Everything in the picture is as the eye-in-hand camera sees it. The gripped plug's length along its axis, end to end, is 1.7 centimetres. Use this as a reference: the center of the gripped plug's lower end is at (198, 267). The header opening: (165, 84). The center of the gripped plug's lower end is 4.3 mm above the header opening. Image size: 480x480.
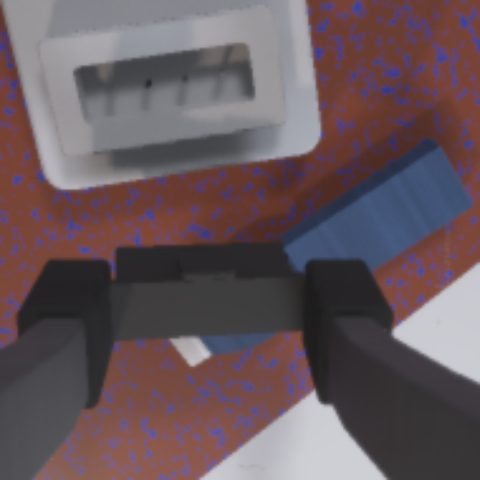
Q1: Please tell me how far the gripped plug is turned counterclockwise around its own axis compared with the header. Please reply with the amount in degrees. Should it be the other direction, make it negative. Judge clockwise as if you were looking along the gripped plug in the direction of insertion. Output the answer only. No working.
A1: -9

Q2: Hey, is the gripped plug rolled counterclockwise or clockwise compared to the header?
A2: Clockwise
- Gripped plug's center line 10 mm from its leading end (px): (204, 290)

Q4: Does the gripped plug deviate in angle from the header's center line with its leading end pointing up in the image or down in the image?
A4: Up

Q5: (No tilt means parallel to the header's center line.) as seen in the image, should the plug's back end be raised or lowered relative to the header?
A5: it should be raised.
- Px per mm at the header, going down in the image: 6.6

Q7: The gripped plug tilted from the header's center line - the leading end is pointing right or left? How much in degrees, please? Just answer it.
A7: 5° left

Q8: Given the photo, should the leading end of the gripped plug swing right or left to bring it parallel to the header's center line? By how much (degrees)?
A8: 5° right
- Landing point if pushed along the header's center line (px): (198, 260)
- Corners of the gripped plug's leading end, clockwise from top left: (114, 246), (279, 240), (278, 288), (117, 295)

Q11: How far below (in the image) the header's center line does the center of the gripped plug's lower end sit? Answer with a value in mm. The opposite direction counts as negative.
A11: +29.1

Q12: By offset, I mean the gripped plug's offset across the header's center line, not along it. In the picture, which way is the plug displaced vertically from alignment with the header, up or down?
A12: Down
